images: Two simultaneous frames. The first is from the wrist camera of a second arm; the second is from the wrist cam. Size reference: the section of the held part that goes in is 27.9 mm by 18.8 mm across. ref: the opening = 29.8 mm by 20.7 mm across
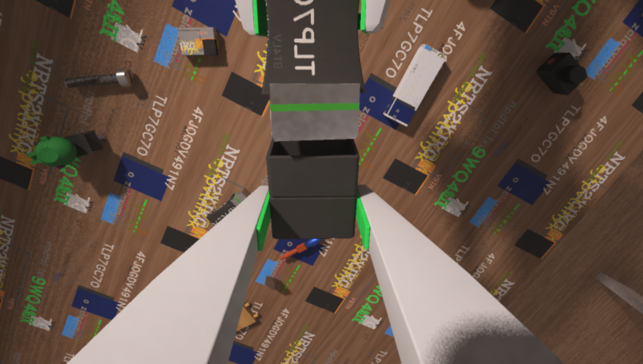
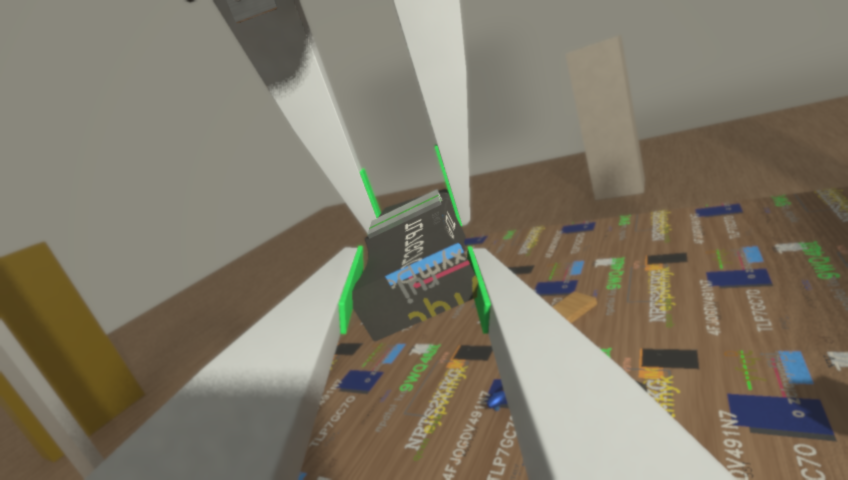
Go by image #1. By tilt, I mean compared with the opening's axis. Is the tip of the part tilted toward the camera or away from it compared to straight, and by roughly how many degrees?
Toward the camera, 7.7°
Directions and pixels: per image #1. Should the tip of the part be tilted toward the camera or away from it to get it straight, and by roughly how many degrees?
Away from the camera, 7.7°
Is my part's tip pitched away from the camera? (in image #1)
No.
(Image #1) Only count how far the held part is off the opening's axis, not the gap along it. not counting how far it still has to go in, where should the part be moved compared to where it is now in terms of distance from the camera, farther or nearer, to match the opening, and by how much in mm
farther, 6.2 mm
